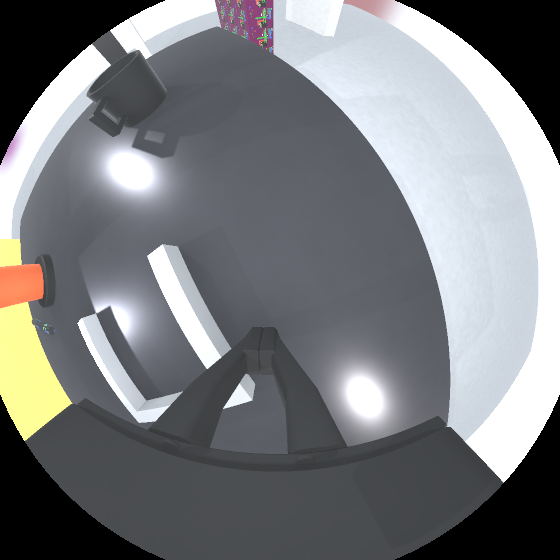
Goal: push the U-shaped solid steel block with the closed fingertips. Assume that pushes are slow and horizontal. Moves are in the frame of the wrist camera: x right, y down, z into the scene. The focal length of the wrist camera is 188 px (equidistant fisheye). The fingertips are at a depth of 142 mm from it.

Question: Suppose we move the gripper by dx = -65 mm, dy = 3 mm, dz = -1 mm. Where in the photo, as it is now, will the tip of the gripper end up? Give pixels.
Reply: (187, 336)

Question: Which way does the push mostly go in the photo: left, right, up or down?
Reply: left

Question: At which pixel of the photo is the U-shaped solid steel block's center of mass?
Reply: (156, 372)

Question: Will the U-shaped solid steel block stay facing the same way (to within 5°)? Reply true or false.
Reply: false
